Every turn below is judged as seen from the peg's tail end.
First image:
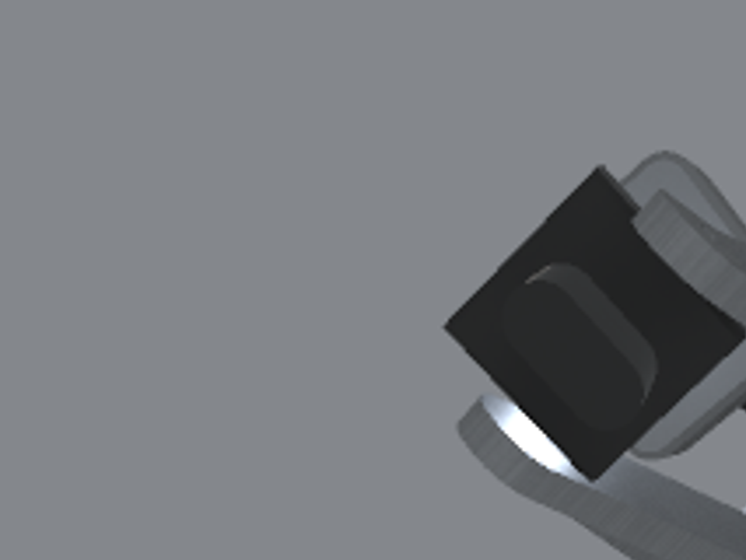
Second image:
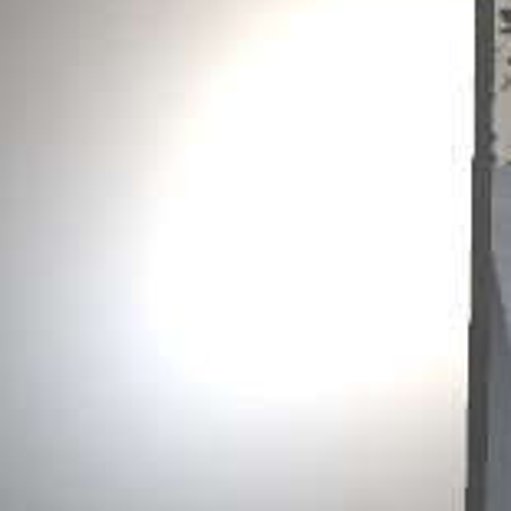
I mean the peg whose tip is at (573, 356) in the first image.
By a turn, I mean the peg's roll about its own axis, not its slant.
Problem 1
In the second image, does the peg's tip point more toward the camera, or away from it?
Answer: away

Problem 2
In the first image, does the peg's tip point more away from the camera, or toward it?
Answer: toward

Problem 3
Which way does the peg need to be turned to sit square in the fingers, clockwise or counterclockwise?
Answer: clockwise

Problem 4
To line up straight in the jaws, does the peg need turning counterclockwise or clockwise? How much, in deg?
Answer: 4° clockwise
